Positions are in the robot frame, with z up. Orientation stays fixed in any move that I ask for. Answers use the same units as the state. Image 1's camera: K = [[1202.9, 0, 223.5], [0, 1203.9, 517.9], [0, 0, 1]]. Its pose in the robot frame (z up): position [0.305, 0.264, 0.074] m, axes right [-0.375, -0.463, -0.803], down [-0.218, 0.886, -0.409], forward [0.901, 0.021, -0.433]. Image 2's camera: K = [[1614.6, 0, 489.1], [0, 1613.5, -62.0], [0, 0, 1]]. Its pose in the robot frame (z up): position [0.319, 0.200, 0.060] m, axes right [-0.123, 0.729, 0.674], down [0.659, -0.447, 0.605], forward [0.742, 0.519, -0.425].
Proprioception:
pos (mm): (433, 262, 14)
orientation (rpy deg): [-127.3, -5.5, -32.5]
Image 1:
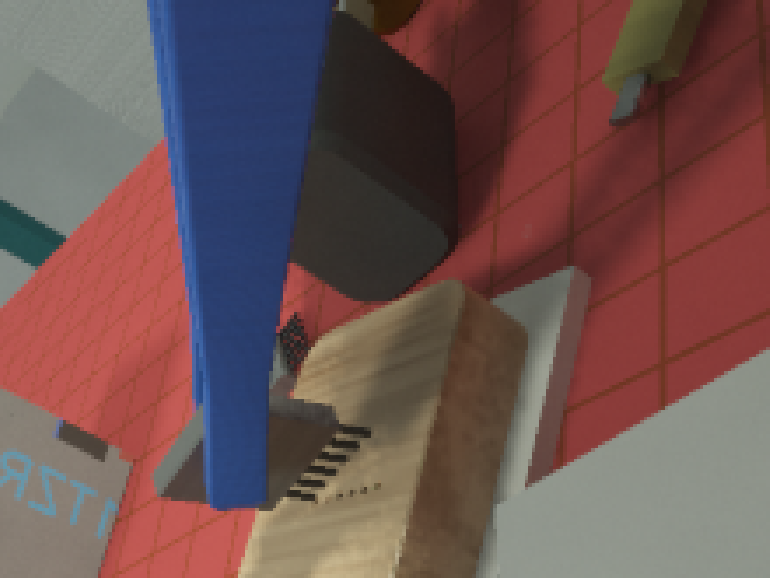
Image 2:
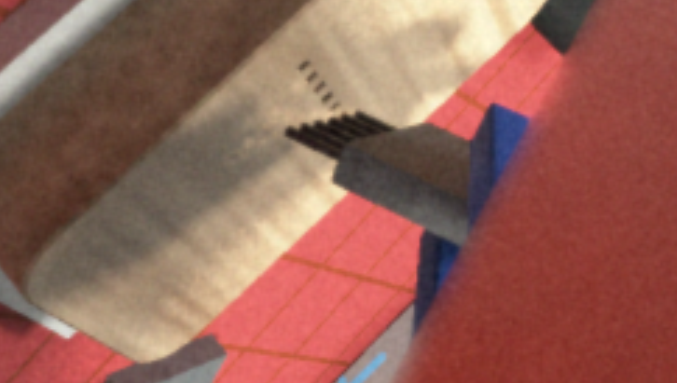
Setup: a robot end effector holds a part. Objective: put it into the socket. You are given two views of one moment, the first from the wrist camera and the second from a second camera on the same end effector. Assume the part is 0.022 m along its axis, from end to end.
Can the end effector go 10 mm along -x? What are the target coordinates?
(423, 262, 14)
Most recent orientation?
[-127.3, -5.5, -32.5]
